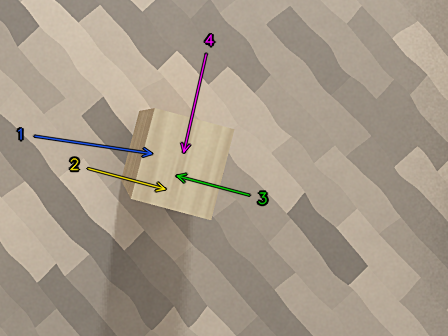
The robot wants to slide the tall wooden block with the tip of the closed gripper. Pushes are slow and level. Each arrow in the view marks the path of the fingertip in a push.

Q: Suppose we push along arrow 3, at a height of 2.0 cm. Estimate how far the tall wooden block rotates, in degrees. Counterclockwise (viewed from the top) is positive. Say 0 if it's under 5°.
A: -15
